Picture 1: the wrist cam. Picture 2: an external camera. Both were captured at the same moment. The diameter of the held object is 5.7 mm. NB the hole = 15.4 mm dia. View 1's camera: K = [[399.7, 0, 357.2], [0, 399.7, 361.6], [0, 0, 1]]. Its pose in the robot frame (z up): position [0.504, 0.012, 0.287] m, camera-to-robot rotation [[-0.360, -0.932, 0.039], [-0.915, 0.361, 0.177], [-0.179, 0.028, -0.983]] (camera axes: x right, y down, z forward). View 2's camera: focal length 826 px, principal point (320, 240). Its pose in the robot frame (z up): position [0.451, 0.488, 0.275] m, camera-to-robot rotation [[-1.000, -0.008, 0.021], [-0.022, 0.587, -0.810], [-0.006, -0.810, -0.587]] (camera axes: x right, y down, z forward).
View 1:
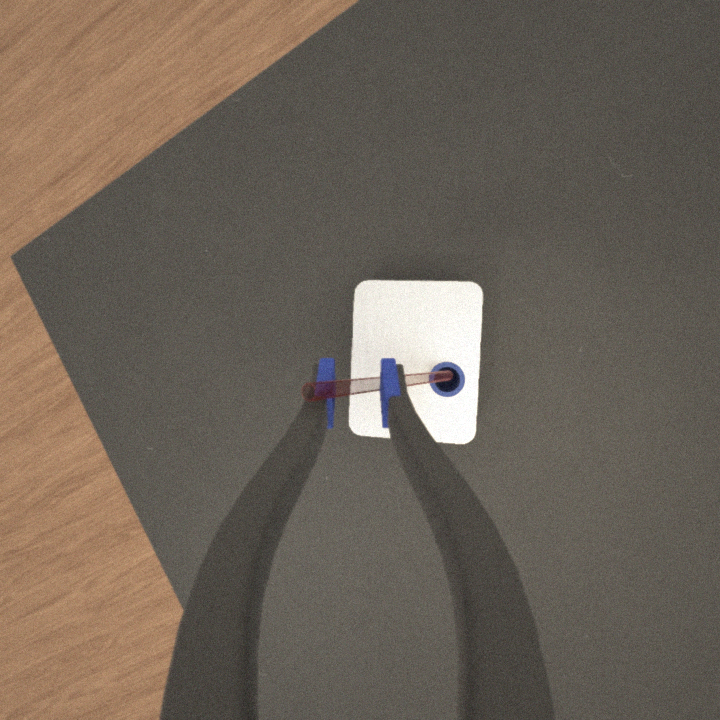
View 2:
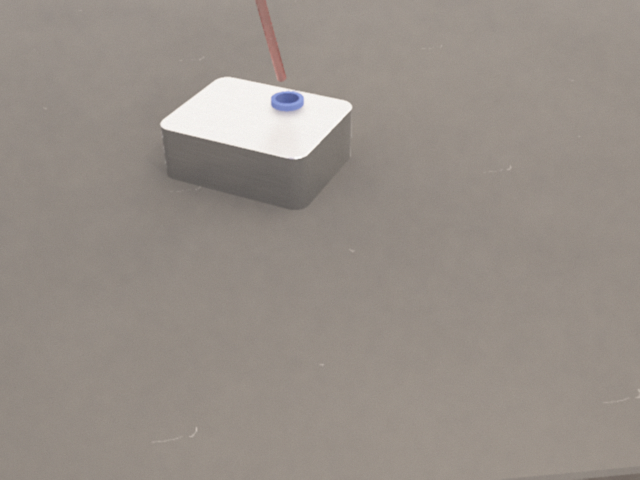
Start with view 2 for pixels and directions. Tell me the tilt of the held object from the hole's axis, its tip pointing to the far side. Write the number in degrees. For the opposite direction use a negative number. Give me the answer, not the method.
19
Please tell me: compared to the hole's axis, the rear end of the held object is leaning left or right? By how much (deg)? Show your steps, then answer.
Tip at (281, 78)
50 mm back along its center line: (264, 16)
If it were straight, that would be at (279, 0)
The difference has a component of 14.5 px left
At about 1.71 px/mm, that's 14.5 / 1.71 = 8.5 mm
Its rear end leans asin(8.5 / 50) = 10° that way, so its tip points right
Answer: Left, 10 degrees
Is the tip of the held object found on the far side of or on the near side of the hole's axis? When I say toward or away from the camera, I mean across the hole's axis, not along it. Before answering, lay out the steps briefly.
Tip at (281, 78), hole at (287, 98)
Gap along the axis ≈ 13.0 mm
Pushed straight in, it lands at (282, 97)
Its miss has a component of 1.0 px to the far side
Scale that way ≈ 0.7 px/mm
Offset = 1.0 / 0.7 = 1.4 mm
Answer: Far side
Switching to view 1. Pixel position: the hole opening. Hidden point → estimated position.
(447, 379)
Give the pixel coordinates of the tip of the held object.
(448, 375)
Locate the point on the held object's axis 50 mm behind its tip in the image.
(412, 379)
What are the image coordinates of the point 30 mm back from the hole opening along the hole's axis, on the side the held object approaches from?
(449, 383)
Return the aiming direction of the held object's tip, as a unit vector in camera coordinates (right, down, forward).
[0.53, -0.01, 0.85]
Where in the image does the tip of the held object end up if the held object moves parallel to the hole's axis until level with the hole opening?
(447, 374)
